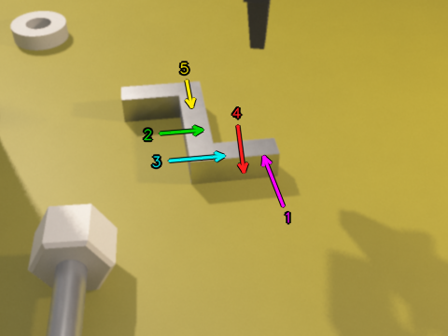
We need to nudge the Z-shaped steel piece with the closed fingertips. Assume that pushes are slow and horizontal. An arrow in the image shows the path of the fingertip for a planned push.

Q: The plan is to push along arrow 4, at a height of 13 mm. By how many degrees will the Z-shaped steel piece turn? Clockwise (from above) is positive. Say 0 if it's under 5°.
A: 16
